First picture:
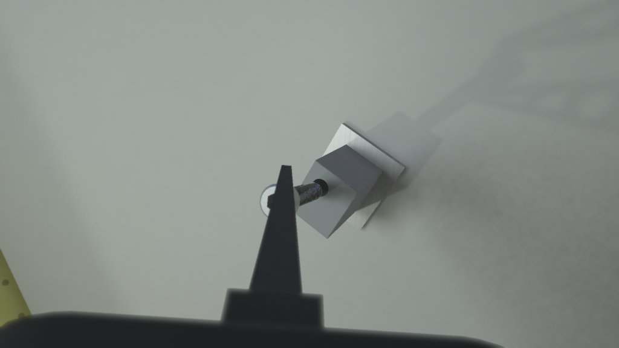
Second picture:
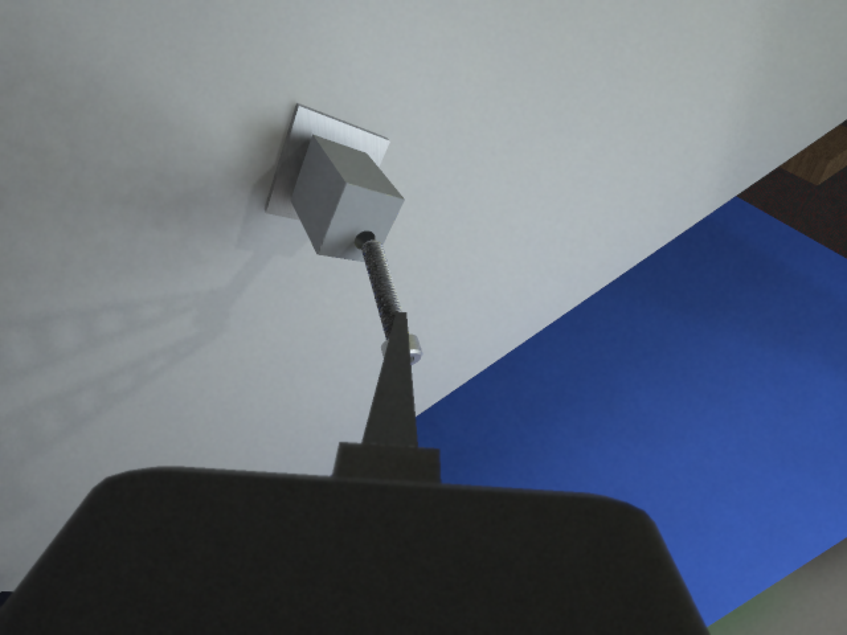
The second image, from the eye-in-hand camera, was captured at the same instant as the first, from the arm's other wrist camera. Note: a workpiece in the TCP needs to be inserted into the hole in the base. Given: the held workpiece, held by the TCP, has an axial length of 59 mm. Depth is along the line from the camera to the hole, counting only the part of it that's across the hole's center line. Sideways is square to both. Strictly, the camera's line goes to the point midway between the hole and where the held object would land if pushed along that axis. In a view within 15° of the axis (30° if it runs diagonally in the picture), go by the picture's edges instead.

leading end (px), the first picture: (313,191)
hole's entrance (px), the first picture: (319,187)
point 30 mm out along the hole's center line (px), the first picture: (295,204)
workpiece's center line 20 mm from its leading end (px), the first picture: (303,194)
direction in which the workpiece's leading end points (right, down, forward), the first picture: [0.27, -0.04, 0.96]
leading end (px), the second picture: (371,246)
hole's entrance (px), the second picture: (365,240)
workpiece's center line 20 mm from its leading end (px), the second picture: (381,282)
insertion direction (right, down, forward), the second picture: [-0.44, -0.67, 0.60]
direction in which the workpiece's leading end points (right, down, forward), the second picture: [-0.28, -0.85, 0.45]
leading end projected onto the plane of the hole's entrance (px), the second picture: (366,239)
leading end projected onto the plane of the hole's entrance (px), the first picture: (318,188)
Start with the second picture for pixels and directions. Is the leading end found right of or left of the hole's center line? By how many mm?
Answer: 1 mm right
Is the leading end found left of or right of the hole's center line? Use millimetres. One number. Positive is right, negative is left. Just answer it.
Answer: 1
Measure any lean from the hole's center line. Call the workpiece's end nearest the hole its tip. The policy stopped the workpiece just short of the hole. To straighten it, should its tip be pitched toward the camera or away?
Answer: Its tip should be pitched away from the camera.
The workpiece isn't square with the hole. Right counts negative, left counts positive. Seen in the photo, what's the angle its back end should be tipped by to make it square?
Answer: -13°
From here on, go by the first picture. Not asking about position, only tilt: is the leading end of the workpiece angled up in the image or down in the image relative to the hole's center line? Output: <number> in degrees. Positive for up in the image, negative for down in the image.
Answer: -13
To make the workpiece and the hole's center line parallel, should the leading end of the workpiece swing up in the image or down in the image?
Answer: up
